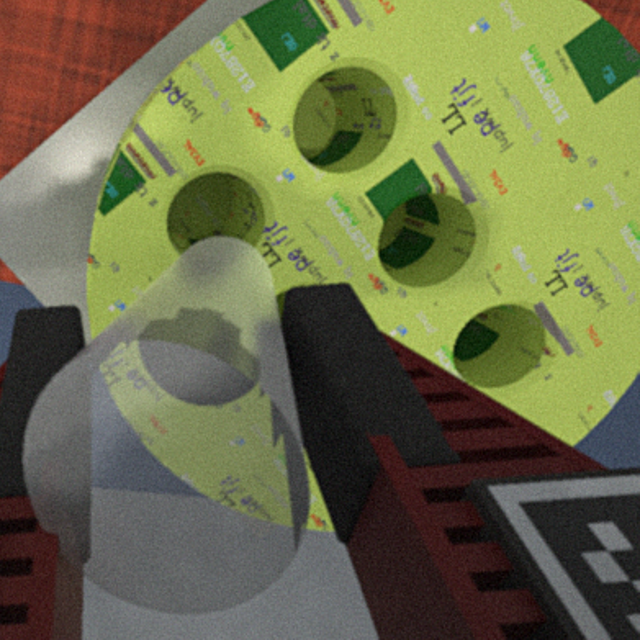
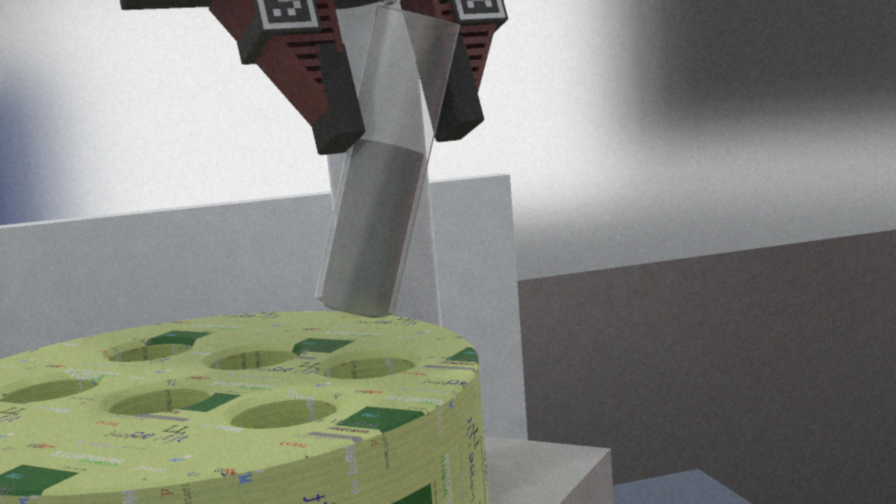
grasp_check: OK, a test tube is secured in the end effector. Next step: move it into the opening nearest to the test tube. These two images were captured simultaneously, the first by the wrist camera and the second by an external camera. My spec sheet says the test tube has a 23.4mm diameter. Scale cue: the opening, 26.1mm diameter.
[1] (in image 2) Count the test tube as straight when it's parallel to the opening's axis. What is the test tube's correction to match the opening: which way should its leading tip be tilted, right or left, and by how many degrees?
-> Right, 17 degrees
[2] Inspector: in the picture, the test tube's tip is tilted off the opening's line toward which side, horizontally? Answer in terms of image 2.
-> Left
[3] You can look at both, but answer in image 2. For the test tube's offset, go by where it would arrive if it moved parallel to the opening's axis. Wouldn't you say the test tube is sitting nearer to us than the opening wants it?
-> No
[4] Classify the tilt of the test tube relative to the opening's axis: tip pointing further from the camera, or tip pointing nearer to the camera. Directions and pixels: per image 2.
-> Further
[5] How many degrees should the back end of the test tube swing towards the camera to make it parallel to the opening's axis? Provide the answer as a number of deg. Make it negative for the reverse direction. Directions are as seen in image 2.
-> -3
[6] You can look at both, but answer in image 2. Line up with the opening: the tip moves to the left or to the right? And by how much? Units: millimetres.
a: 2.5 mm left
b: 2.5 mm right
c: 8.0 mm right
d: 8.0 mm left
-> b
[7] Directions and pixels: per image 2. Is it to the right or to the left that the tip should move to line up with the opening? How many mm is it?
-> Right, 2.5 mm
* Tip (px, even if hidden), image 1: [221, 284]
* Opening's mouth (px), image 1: [217, 223]
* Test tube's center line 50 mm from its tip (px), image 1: [199, 349]
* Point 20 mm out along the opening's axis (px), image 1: [235, 242]
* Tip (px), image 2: [354, 306]
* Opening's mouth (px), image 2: [368, 363]
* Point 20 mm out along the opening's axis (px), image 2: [362, 293]
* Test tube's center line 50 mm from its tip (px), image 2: [391, 136]
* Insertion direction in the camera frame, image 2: [0.08, 0.98, 0.16]
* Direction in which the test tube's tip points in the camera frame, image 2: [-0.22, 0.96, 0.17]
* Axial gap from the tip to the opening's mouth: 14.1 mm
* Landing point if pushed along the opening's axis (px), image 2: [358, 353]
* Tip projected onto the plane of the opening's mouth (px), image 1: [210, 267]
